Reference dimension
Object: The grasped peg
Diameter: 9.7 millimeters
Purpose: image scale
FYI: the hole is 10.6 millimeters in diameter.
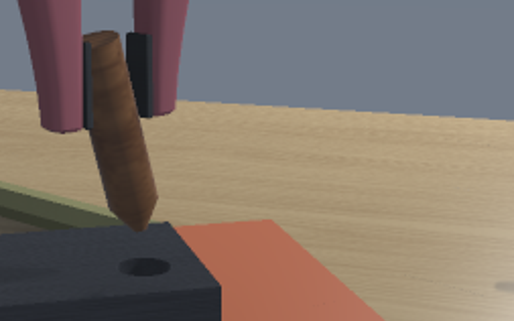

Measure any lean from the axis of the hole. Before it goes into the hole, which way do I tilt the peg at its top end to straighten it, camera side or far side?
Far side
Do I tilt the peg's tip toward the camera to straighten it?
Yes.
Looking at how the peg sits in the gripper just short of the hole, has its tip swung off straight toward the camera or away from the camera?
Its tip has swung 10° away from the camera.
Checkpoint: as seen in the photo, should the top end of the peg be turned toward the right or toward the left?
right
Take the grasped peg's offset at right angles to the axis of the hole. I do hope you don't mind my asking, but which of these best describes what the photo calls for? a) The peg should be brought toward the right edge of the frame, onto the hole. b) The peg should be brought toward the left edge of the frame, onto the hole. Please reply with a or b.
a
